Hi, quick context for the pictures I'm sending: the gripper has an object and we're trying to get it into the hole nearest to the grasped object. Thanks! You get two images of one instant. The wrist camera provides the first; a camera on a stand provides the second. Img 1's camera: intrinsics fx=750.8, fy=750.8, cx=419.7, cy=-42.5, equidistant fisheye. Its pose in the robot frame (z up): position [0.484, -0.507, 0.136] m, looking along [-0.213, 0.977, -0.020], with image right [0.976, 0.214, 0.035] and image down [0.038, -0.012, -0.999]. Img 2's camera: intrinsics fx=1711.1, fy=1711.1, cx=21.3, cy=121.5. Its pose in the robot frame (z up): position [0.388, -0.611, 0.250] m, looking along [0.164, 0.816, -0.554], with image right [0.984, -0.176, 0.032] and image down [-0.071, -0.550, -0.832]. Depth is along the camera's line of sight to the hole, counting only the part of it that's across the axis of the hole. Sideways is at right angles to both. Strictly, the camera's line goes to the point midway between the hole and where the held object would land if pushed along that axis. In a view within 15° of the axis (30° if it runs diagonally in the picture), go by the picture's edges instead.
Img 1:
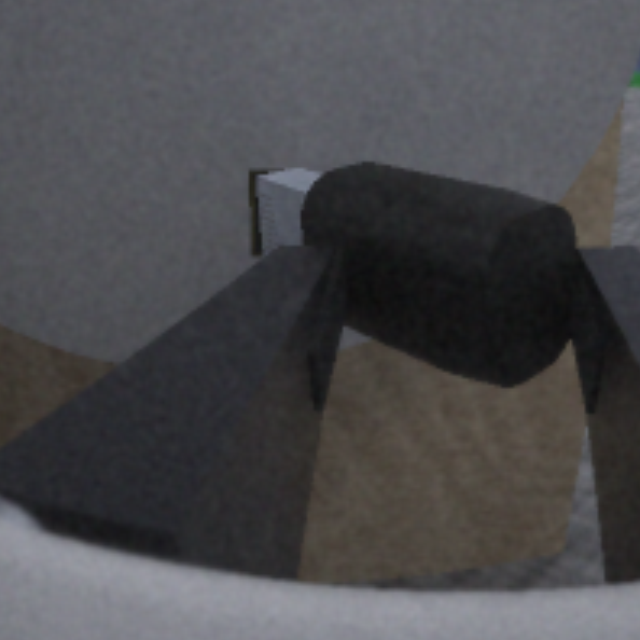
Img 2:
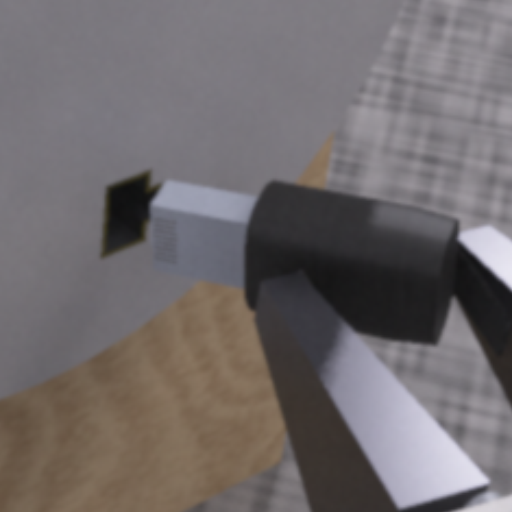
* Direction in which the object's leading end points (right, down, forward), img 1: [-0.69, 0.06, 0.72]
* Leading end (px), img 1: (280, 214)
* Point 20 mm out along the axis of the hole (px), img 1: (284, 274)
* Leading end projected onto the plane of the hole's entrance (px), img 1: (278, 194)
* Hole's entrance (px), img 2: (125, 214)
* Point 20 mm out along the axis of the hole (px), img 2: (211, 286)
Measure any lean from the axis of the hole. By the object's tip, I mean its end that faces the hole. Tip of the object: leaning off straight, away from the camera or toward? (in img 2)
Toward
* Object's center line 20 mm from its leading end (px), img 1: (379, 249)
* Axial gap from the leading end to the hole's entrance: 7.8 mm
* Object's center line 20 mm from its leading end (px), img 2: (292, 251)
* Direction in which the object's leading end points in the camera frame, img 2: [-0.91, -0.17, 0.38]
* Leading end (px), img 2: (159, 224)
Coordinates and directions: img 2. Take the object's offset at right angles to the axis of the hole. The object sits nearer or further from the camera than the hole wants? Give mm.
Nearer, 2.4 mm.
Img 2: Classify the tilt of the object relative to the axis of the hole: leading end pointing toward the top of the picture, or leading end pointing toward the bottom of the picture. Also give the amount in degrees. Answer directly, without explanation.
Down, 27.5°
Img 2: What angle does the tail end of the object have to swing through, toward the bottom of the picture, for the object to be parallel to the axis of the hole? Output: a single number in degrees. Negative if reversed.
27.5
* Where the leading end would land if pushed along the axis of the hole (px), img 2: (126, 197)
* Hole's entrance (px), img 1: (279, 214)
